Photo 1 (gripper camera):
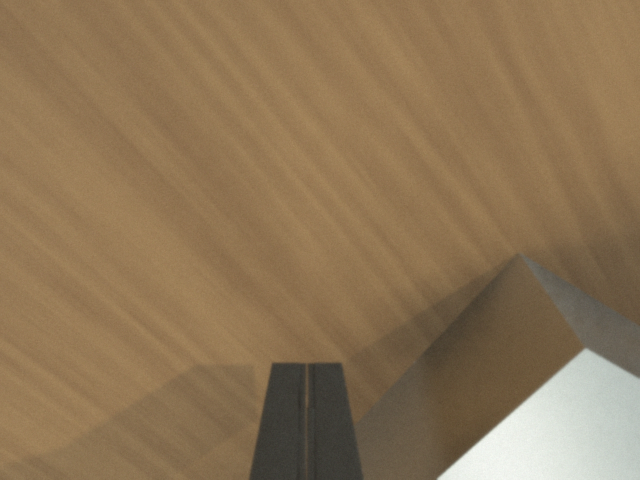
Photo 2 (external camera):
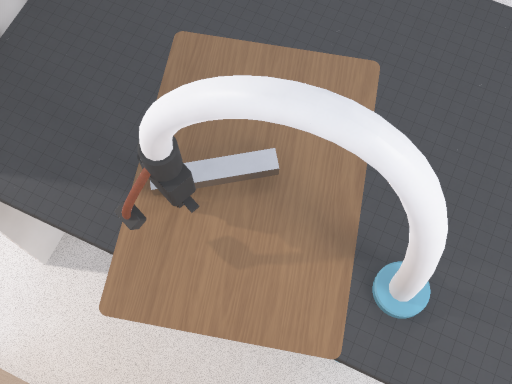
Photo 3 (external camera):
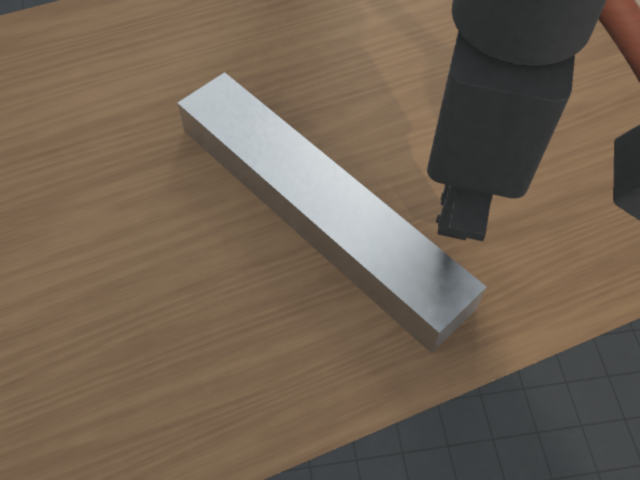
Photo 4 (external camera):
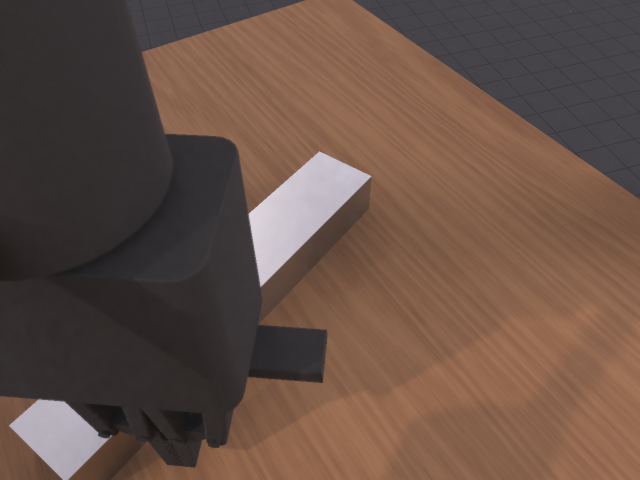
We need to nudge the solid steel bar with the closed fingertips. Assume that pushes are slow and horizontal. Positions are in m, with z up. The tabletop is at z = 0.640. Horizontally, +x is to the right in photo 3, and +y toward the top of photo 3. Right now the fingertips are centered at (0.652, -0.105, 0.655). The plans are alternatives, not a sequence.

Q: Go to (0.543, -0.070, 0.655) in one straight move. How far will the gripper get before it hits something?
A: About 0.027 m

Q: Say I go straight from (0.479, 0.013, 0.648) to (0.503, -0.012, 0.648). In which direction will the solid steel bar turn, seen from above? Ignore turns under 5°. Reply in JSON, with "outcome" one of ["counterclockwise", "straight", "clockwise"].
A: {"outcome": "straight"}

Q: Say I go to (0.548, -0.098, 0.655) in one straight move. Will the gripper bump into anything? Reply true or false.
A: true

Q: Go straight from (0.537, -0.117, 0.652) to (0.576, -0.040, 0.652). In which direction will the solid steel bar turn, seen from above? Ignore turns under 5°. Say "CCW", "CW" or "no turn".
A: CW

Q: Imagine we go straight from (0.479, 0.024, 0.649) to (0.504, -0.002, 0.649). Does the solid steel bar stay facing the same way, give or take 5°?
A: Yes.

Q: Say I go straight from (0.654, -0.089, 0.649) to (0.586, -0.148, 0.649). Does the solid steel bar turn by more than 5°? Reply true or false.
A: true

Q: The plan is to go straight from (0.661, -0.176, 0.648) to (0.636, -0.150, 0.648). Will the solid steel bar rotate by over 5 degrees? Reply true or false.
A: false
